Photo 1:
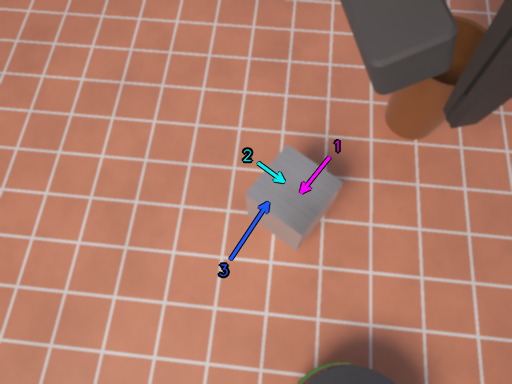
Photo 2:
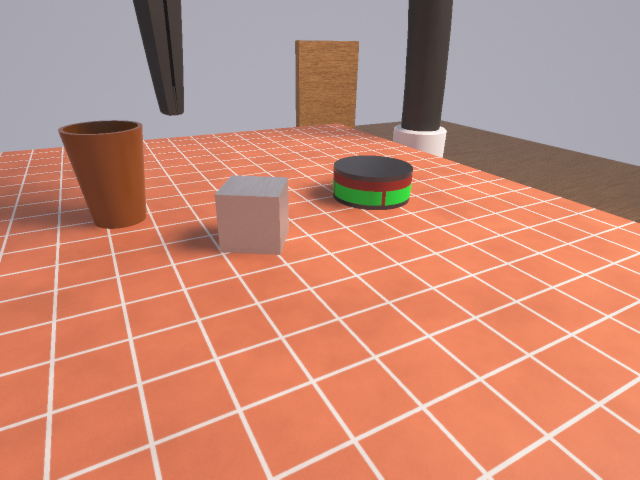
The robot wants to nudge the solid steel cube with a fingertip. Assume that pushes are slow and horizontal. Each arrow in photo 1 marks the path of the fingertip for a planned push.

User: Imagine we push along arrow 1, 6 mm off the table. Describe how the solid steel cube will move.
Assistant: It slides along with almost no turn.

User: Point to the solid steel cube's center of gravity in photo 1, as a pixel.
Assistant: (291, 199)
